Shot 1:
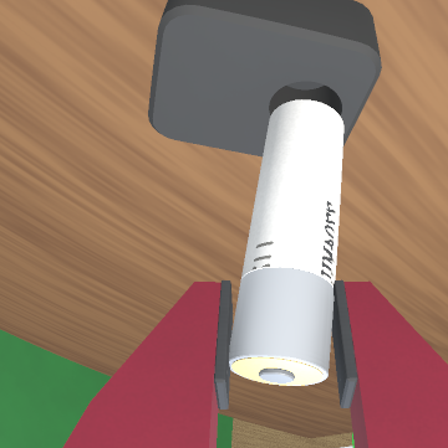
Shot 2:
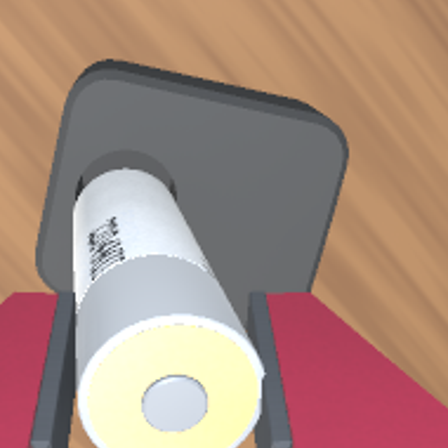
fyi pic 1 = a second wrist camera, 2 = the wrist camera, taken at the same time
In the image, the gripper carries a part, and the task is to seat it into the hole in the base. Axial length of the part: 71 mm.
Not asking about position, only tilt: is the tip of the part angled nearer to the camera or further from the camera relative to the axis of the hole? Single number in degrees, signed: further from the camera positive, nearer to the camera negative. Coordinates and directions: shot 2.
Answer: +1
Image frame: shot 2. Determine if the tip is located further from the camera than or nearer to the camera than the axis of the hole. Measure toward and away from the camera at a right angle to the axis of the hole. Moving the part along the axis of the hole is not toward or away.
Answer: Further
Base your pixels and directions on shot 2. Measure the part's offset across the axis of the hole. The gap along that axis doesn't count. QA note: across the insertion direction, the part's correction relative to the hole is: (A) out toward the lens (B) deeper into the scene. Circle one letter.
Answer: A
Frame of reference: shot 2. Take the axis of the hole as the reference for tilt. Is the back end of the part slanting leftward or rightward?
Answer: It slants rightward.
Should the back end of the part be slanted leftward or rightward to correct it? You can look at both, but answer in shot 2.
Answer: It should be slanted leftward.
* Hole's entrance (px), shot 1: [305, 109]
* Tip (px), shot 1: [306, 125]
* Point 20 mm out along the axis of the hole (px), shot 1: [305, 160]
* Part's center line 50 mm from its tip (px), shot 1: [287, 288]
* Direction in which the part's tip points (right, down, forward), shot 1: [0.11, -0.74, 0.66]
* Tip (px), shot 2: [125, 219]
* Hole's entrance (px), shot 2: [126, 199]
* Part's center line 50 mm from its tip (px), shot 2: [153, 325]
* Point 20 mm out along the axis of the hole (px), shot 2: [125, 230]
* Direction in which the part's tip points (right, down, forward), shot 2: [-0.13, -0.09, 0.99]
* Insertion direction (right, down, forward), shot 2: [-0.04, -0.11, 0.99]
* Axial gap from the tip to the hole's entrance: 9 mm
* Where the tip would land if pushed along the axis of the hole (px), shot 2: [125, 206]
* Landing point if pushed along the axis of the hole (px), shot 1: [306, 104]
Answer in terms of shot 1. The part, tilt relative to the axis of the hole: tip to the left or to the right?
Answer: Right
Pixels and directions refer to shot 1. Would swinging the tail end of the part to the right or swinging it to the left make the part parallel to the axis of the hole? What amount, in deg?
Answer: Right, 5 deg
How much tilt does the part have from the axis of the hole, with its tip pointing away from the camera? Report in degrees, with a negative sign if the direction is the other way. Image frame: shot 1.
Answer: -1
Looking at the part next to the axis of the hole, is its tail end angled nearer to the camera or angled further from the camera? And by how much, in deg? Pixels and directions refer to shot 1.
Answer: Further, 1 deg
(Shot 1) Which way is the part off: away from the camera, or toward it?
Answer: toward
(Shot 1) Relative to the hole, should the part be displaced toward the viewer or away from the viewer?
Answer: Away from the viewer
